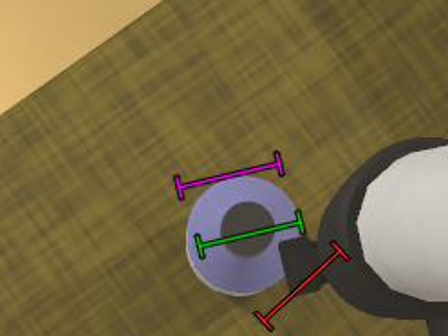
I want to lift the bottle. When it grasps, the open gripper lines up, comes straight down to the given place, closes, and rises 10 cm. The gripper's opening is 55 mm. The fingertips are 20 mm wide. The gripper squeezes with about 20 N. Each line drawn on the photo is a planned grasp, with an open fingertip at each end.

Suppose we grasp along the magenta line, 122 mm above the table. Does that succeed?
No.
